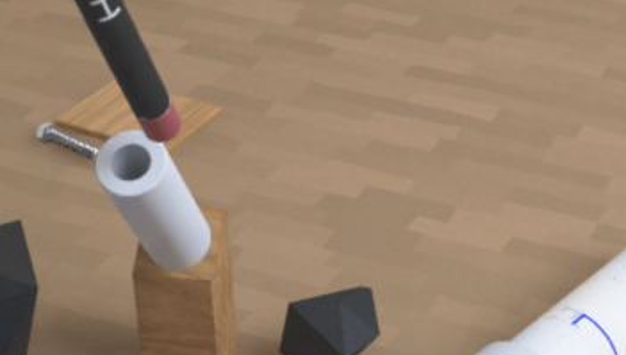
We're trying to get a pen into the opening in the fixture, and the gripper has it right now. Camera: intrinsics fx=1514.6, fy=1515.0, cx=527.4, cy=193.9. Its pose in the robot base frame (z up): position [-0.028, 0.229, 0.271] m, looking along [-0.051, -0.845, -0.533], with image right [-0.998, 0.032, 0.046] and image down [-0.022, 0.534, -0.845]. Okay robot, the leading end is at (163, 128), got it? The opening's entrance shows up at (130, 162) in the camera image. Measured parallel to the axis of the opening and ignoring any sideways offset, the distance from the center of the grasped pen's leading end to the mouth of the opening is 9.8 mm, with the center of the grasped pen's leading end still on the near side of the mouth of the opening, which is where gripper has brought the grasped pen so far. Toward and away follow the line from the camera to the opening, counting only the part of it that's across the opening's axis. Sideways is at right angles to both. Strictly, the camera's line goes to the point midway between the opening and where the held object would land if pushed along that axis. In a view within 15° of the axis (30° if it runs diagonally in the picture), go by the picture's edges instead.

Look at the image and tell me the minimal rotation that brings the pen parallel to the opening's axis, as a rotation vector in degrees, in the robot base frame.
[-7, -2, 2]
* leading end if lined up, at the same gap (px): (119, 144)
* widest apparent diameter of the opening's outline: 42 px
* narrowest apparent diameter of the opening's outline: 36 px
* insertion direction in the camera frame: [0.01, 0.39, 0.92]
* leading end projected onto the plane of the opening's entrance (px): (173, 146)
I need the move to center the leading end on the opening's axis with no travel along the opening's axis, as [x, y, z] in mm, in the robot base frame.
[9.6, 2.9, -2.8]
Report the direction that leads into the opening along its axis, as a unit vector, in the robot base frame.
[-0.07, -0.57, -0.82]
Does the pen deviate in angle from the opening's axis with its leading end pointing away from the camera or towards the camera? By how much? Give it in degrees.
towards, 8 deg
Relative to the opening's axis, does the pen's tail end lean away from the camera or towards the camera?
away
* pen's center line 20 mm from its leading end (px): (138, 79)
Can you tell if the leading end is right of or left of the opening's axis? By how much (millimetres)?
right, 10.3 mm
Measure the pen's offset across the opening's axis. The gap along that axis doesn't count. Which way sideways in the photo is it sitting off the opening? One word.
right
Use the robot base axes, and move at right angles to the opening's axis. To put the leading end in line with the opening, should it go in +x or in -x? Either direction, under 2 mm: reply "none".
+x
